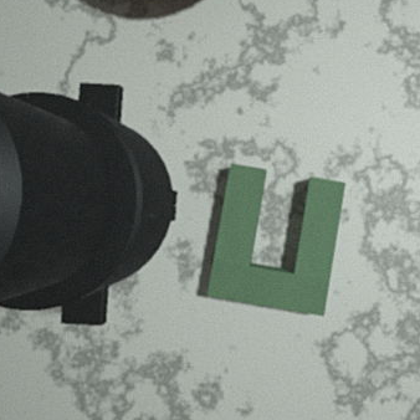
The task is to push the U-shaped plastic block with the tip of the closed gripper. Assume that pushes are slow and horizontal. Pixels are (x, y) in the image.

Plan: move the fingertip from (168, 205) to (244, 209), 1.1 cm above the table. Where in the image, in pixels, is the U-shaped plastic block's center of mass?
(276, 244)

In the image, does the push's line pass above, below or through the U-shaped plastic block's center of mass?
Above it

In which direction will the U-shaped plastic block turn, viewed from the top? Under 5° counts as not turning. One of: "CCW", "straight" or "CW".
CW
